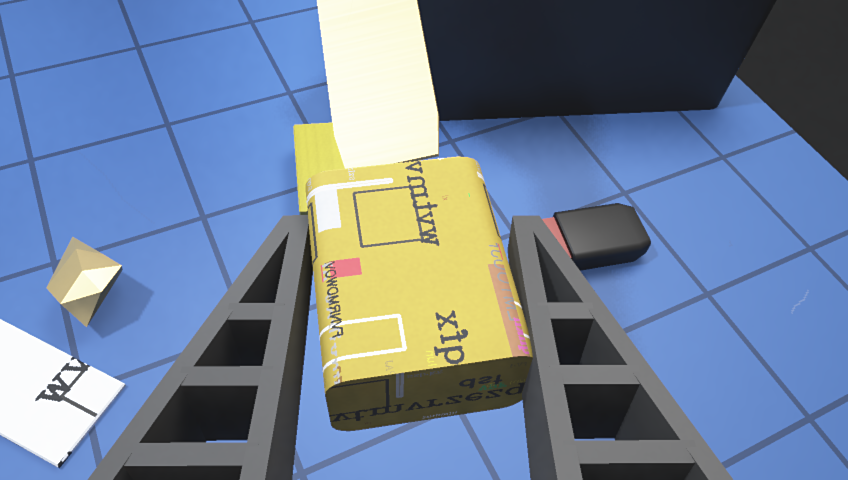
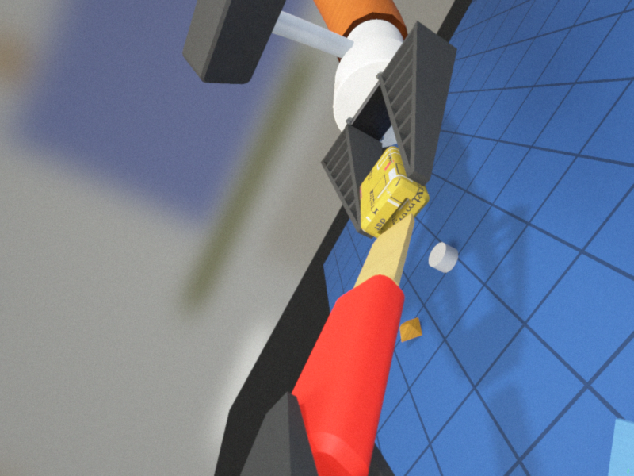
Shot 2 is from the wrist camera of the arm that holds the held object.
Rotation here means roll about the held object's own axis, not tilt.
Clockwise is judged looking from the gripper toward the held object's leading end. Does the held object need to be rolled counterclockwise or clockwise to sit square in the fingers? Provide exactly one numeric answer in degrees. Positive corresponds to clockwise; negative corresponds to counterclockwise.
-9
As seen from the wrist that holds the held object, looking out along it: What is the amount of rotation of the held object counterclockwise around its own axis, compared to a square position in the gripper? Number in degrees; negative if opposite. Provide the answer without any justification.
-9
